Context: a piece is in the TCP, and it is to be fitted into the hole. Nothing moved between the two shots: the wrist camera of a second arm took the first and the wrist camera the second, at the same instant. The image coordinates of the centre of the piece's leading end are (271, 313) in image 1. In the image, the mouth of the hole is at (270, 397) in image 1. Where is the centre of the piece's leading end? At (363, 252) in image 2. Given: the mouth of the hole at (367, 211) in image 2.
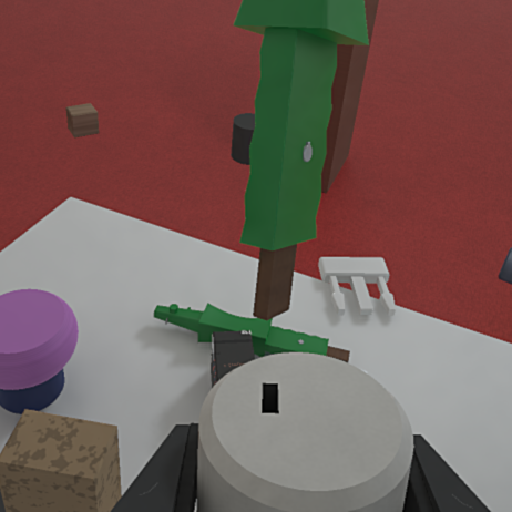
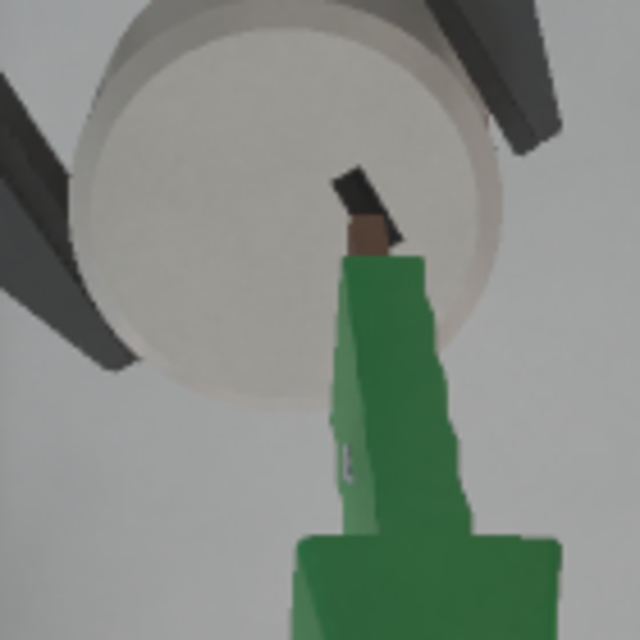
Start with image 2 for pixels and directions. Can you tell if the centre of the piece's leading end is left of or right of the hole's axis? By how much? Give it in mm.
0 mm

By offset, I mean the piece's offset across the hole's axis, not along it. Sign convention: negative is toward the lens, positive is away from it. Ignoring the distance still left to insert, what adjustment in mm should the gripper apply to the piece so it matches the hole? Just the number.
3

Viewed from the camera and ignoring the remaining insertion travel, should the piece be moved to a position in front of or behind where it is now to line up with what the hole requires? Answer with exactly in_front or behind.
behind

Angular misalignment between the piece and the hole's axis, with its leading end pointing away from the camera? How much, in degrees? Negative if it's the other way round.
-13

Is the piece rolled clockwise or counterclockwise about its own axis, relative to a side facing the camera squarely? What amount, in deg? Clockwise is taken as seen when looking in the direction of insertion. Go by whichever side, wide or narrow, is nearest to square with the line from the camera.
clockwise, 11°

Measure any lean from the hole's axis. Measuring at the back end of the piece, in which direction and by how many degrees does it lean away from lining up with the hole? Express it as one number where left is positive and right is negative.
-4°

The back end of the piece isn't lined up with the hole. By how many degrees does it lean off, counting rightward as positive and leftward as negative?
+4°

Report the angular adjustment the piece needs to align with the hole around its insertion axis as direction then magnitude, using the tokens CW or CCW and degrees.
CCW 33

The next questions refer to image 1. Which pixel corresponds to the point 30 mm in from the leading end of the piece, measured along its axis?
(295, 101)

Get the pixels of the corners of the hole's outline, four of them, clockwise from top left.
(262, 382), (278, 383), (279, 413), (261, 413)

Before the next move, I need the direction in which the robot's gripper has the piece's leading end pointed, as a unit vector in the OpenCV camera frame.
[-0.11, 0.99, 0.11]

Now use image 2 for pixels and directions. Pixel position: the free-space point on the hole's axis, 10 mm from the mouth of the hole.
(368, 255)

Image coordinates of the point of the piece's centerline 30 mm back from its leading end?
(405, 538)

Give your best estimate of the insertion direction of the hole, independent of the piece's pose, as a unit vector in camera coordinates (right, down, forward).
[0.01, -0.25, 0.97]

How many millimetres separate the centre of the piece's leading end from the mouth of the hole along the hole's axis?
17 mm

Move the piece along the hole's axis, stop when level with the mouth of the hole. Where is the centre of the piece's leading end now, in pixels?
(361, 178)

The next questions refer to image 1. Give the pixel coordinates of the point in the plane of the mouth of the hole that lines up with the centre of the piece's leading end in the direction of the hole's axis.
(264, 408)
